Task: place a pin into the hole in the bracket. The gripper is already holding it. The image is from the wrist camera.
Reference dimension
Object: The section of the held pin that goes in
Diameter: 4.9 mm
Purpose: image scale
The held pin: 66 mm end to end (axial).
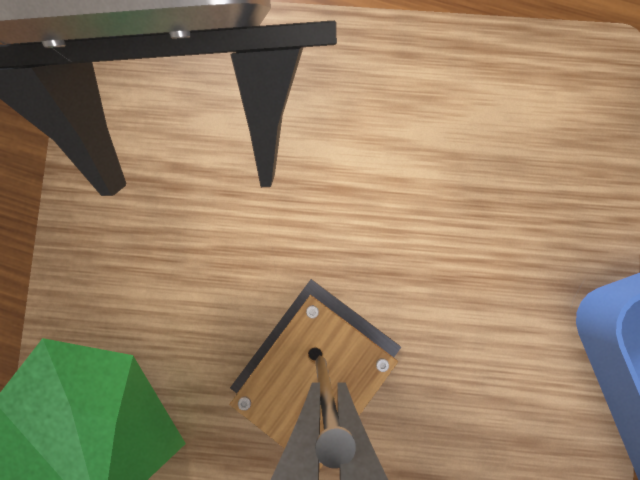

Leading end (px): (319, 355)
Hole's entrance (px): (315, 355)
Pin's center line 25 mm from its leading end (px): (323, 380)
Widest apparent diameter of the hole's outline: 15 px
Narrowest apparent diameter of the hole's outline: 15 px
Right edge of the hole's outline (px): (322, 356)
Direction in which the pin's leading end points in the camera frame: [-0.06, -0.02, 1.00]
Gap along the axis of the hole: 1.6 mm
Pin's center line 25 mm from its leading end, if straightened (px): (318, 374)

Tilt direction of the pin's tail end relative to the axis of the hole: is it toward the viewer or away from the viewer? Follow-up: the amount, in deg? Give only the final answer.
4° away

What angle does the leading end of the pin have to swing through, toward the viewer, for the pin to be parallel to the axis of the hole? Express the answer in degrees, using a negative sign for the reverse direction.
-4

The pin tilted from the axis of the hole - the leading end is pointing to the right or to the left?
Left

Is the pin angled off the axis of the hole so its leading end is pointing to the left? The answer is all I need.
Yes
